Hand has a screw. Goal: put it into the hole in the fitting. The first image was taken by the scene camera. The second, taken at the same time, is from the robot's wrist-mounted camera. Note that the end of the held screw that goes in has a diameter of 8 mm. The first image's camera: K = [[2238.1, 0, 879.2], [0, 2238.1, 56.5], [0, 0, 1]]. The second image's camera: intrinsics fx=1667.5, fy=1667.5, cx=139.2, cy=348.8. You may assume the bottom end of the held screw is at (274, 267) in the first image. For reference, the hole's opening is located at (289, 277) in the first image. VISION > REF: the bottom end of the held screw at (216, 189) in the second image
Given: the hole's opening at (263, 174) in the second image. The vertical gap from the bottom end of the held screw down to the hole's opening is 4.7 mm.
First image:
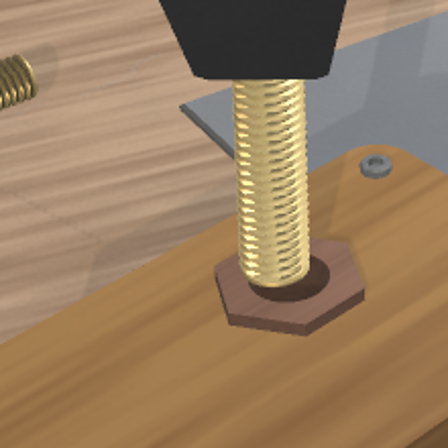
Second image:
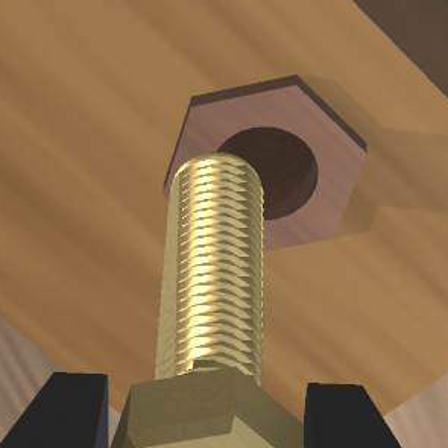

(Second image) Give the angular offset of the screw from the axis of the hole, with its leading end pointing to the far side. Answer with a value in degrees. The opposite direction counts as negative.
-1

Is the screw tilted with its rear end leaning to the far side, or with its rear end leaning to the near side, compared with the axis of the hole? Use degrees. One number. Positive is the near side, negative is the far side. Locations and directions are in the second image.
-1

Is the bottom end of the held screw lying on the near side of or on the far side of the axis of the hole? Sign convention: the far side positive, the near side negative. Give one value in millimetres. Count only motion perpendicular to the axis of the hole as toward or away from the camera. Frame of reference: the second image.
-1

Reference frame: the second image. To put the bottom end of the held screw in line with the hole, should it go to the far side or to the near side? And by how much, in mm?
far side, 1 mm
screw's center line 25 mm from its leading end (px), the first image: (268, 90)
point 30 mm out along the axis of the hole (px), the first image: (278, 67)
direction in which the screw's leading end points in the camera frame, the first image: [-0.12, 0.83, 0.54]
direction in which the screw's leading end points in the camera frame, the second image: [0.06, -0.61, 0.79]
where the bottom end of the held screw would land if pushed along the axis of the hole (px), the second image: (217, 161)
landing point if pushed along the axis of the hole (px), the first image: (276, 299)
